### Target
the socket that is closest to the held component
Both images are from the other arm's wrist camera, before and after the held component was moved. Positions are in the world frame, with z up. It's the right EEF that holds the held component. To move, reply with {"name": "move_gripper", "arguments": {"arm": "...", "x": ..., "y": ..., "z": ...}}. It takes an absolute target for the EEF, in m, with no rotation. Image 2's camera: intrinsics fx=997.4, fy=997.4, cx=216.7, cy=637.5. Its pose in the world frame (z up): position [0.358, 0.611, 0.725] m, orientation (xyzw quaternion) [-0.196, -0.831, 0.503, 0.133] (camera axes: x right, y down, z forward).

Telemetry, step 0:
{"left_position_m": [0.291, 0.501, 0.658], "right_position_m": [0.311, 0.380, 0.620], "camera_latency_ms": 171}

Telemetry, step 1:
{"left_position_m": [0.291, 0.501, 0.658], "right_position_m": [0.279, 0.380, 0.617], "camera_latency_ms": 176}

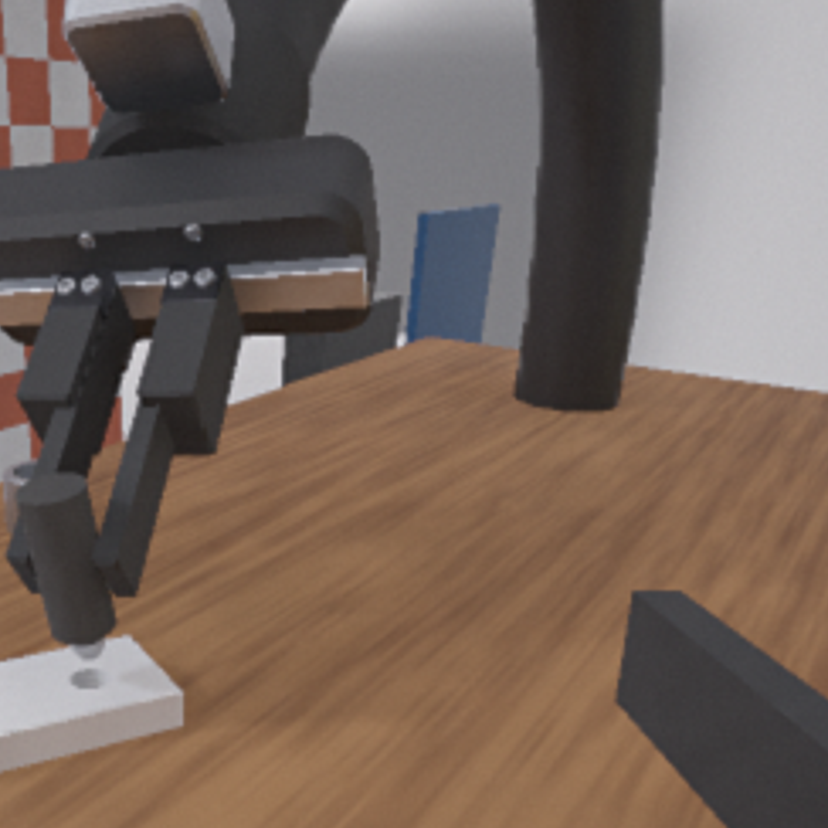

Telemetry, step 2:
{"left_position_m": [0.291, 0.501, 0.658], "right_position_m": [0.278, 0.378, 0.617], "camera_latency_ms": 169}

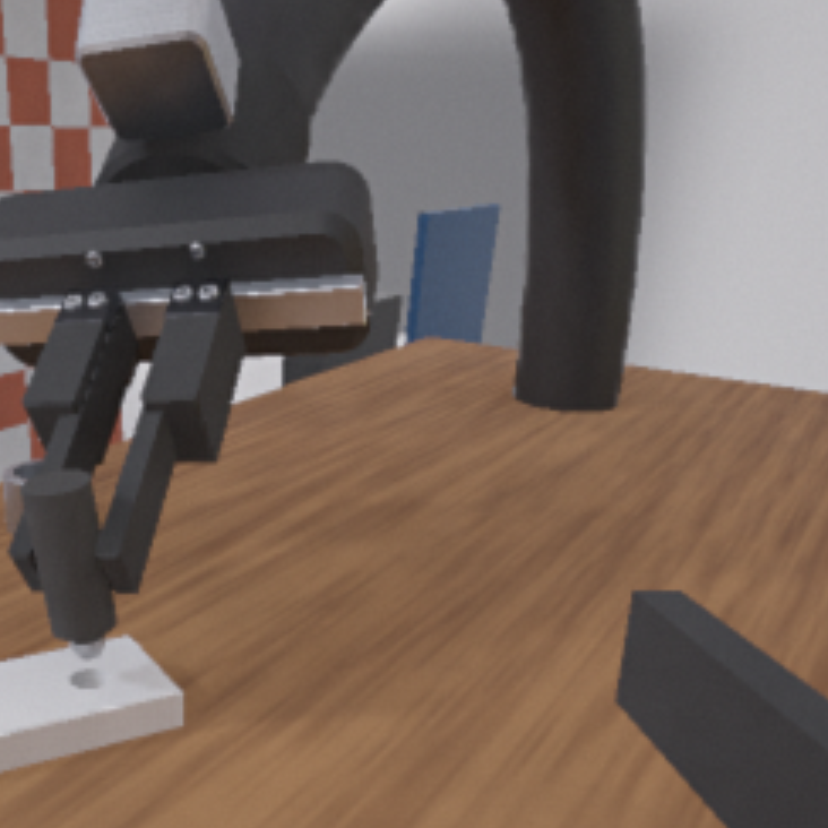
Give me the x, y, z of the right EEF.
[0.278, 0.378, 0.617]

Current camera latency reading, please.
169 ms
